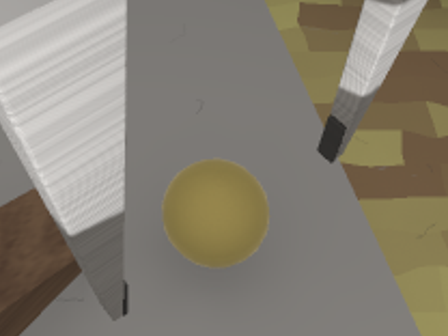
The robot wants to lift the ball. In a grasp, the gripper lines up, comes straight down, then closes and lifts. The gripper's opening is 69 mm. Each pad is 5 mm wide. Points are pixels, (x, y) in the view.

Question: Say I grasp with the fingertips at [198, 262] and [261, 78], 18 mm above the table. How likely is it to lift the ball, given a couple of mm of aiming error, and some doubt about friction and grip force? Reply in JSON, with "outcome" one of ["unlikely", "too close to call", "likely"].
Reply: {"outcome": "too close to call"}
